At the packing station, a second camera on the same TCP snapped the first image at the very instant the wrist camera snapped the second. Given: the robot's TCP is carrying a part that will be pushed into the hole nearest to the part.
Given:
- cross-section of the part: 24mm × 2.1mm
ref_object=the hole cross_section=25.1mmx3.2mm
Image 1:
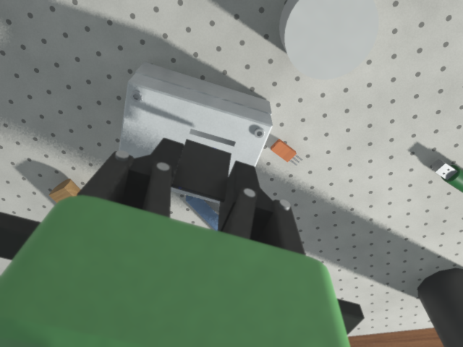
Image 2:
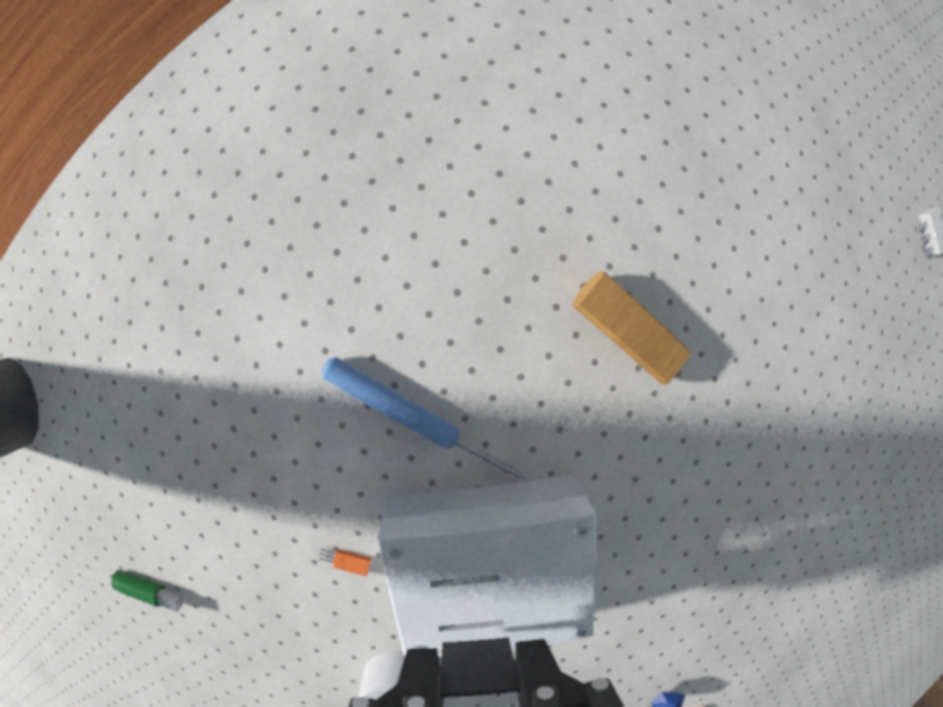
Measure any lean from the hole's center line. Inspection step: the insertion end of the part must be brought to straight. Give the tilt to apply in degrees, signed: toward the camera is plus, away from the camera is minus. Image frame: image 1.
-11.1°

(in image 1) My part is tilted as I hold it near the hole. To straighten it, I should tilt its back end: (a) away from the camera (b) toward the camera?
b

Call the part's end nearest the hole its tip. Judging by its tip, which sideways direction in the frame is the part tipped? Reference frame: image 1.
Right

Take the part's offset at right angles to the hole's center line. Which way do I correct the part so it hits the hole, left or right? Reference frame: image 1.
right

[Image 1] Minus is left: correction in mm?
1.2 mm
